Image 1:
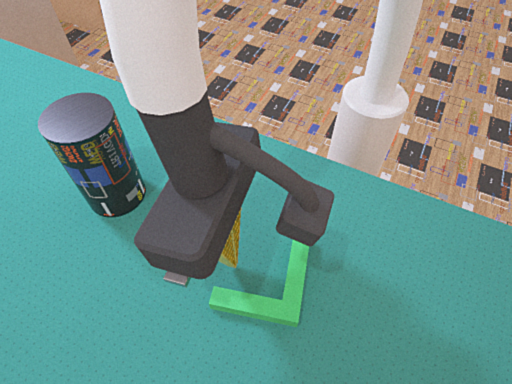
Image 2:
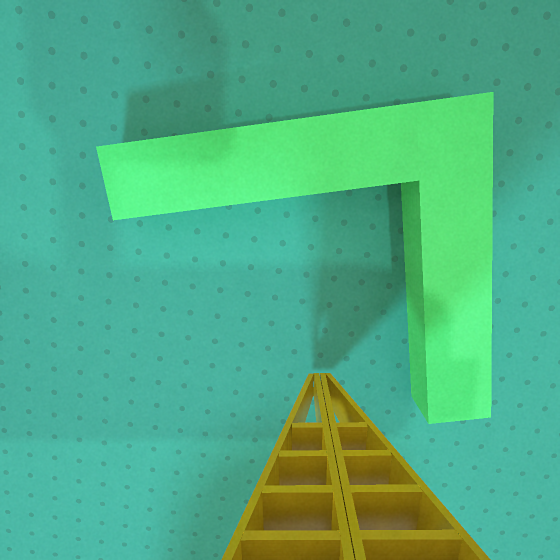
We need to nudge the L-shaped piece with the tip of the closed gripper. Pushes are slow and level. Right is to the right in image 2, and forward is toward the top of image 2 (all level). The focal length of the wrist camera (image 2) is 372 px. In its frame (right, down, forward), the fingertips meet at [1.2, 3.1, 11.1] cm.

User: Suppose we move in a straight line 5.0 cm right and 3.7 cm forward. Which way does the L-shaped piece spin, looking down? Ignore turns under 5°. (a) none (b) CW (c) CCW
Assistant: c

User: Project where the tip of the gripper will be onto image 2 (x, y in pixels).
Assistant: [506, 262]

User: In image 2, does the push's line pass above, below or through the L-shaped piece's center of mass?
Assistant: Below it
